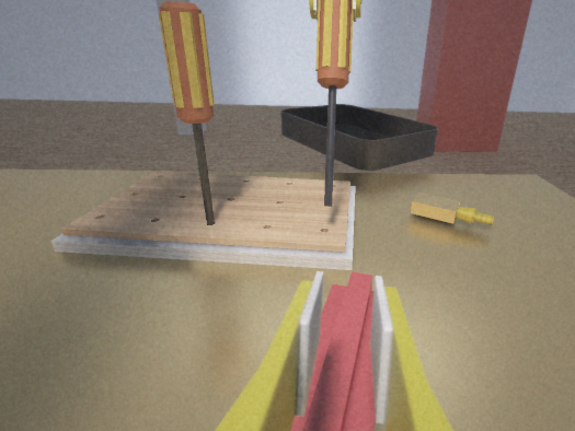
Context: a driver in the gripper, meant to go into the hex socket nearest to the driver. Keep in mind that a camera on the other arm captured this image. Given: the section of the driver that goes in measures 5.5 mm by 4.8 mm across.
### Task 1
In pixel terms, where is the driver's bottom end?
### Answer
(328,206)

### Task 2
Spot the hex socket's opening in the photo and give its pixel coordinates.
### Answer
(324,229)

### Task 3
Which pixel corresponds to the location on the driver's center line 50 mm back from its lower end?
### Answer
(330,132)

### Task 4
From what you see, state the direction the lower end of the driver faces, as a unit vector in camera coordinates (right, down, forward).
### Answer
[-0.04, 1.00, 0.05]

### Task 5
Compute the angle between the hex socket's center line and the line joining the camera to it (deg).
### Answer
59°

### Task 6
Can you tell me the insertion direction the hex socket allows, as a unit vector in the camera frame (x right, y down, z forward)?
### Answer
[-0.03, 0.91, 0.40]

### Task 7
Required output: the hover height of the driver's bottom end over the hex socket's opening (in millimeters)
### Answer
19.7 mm

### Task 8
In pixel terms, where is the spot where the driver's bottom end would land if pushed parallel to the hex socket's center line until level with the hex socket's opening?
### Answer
(327,231)

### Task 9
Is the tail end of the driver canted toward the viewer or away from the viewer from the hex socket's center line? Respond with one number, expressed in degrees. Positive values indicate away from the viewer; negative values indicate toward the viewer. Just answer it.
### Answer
21

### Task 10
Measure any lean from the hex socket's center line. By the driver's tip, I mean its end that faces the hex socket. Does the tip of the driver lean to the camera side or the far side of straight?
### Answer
It leans to the camera side, by 21°.

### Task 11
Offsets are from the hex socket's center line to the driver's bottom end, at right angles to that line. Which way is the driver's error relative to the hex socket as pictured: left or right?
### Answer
Right

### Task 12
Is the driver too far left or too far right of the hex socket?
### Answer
right

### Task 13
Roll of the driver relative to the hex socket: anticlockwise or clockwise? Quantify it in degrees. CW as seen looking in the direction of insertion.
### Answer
Unclear from this view: probably between 19° clockwise and 44° anticlockwise. I'd look again from closer, or from another side.

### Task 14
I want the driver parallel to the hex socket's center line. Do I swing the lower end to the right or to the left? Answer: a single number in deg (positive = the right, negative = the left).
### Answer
1

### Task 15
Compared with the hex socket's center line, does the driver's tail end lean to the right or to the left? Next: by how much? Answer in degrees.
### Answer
Right, 1°
